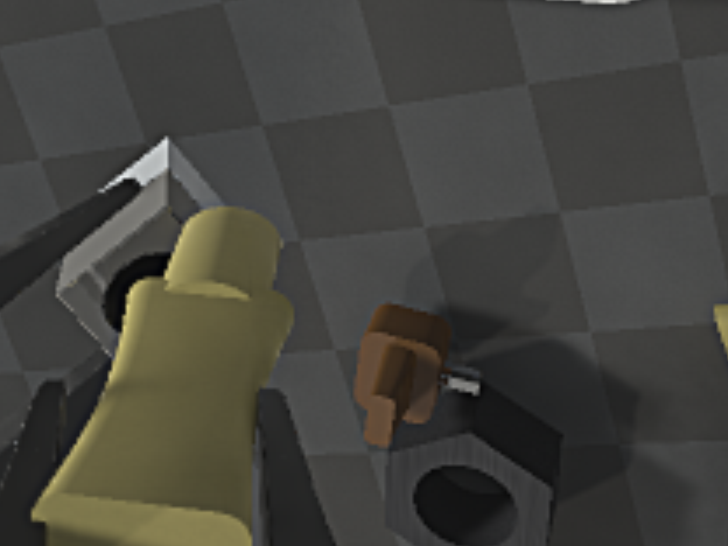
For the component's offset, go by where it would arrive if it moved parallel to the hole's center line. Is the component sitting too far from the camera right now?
No
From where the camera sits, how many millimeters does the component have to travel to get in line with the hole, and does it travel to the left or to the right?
12.5 mm, to the left
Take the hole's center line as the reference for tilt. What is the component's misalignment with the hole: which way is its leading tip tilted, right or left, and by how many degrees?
Right, 10 degrees
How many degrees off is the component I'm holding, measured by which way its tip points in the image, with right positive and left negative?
10°
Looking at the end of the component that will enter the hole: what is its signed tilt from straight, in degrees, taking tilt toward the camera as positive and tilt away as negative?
7°
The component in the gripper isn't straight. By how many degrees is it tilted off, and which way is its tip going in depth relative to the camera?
7°, tip toward the camera
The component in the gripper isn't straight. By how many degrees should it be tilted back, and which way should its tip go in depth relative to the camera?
7°, tip away from the camera
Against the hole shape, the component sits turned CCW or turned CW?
CW
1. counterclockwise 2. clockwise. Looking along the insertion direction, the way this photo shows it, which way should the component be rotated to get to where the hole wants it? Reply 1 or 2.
1
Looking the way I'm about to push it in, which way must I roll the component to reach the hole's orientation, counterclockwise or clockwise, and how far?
Counterclockwise, 42°.
